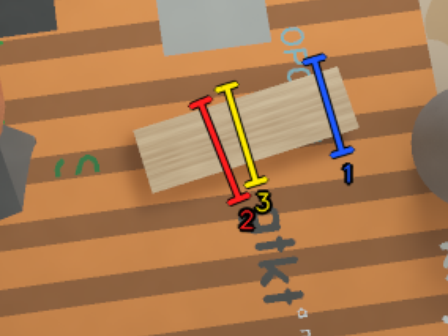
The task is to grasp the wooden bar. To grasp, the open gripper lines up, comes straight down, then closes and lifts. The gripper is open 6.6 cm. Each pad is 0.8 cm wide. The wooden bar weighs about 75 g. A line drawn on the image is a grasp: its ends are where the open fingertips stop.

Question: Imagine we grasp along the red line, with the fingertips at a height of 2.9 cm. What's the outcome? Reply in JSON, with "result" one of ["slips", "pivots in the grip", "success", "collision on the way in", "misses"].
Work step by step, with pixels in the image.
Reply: Open fingertips: (200, 102) and (238, 198)
Way in: clear.
Between the pads: nothing. They close 0.9 cm short of it.
Answer: {"result": "misses"}
